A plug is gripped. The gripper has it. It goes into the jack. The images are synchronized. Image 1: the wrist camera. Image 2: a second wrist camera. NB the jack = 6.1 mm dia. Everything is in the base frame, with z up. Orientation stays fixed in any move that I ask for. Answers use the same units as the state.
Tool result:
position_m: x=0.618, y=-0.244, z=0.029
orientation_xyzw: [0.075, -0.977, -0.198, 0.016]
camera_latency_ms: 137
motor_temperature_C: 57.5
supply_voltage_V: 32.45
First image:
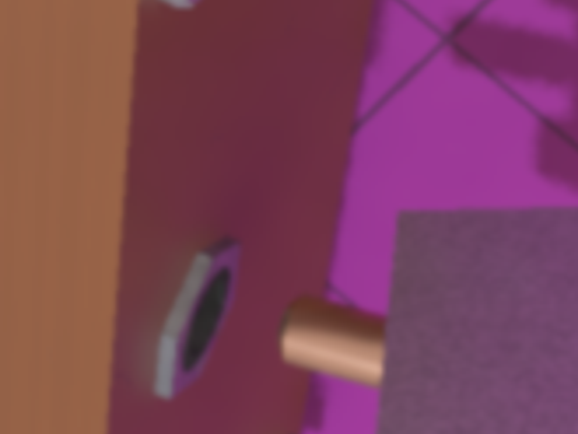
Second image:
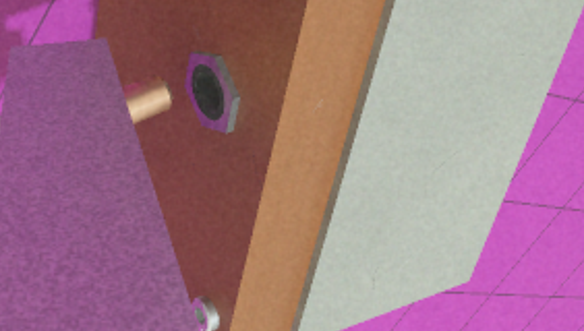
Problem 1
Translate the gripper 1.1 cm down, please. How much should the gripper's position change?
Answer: x=0.000, y=0.000, z=-0.011

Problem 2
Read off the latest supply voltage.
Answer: 32.45 V
